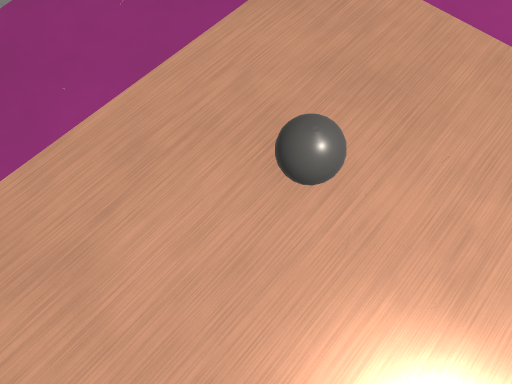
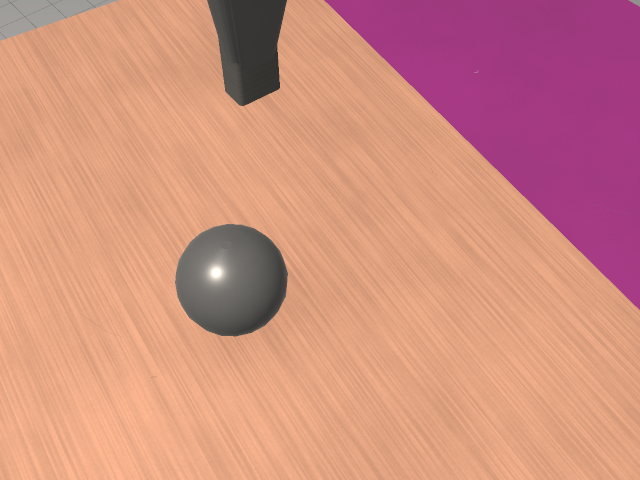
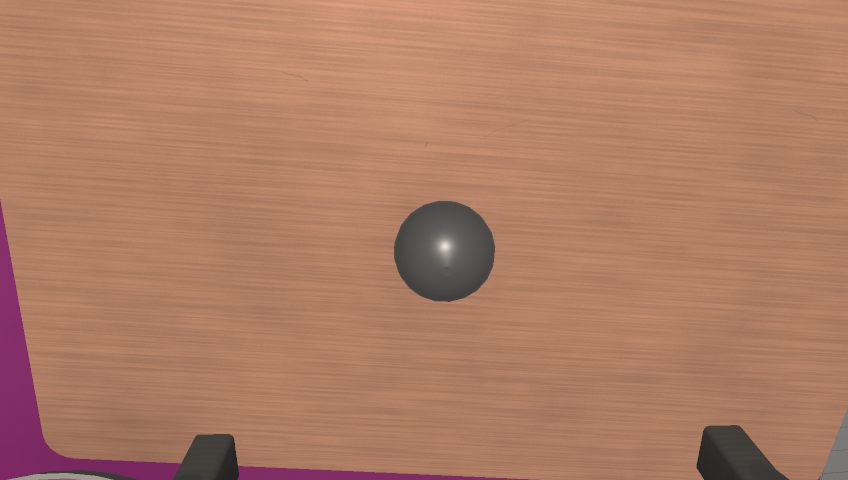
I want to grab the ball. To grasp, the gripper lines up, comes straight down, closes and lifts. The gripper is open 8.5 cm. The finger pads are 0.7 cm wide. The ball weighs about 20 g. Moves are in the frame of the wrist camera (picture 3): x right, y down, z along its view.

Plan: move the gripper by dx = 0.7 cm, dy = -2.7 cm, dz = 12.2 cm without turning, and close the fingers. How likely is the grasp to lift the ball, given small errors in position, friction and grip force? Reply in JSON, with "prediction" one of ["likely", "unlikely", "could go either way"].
{"prediction": "could go either way"}

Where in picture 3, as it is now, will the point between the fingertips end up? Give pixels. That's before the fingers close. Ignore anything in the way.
[463, 269]

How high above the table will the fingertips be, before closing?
2.5 cm

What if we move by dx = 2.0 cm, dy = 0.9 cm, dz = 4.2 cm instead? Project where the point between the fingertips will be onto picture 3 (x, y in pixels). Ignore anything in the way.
[534, 427]

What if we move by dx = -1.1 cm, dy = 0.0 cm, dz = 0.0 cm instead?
[408, 450]

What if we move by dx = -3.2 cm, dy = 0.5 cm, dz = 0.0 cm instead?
[294, 477]
